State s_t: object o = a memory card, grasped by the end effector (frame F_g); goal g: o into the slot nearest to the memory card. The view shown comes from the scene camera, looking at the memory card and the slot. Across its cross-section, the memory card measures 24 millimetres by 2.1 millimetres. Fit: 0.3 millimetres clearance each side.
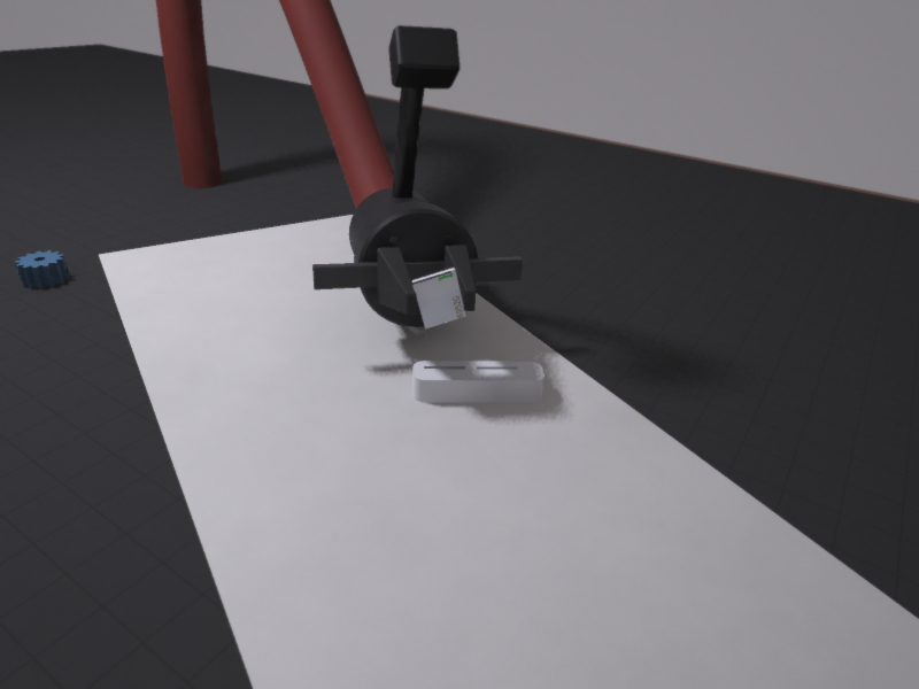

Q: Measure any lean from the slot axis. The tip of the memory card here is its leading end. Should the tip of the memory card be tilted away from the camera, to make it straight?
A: No
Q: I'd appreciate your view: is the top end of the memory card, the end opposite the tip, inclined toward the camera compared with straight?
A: Yes
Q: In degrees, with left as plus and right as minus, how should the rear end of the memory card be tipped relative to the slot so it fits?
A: -14°
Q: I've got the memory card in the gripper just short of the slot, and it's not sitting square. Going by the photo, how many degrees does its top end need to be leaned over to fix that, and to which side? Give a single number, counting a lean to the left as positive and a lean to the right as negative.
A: -14°
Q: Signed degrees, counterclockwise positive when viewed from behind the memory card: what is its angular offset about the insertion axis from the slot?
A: +11
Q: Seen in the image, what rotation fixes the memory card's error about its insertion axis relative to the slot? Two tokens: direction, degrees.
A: clockwise 11
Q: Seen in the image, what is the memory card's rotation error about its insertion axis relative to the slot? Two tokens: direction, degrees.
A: anticlockwise 11
